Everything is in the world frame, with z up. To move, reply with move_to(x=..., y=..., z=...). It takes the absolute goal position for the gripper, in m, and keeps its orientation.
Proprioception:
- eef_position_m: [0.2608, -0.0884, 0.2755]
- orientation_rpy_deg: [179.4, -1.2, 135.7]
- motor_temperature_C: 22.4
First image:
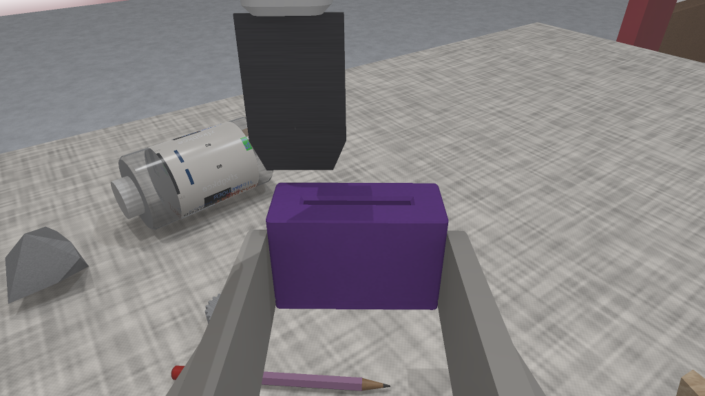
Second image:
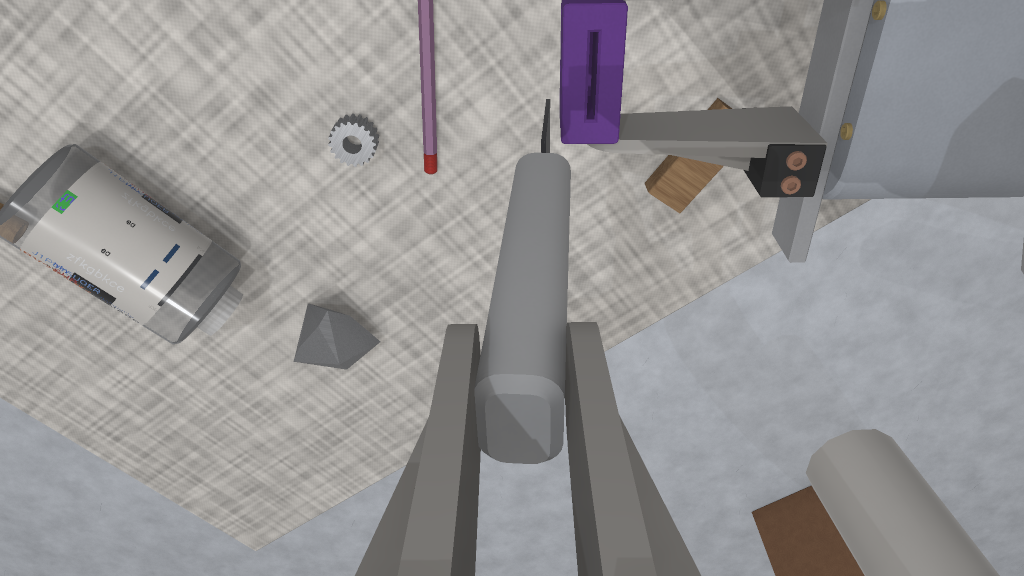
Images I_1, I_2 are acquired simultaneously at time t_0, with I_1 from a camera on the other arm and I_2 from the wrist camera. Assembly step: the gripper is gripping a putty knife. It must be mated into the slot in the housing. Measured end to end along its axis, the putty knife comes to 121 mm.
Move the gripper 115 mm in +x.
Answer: move_to(x=0.3758, y=-0.0884, z=0.2755)
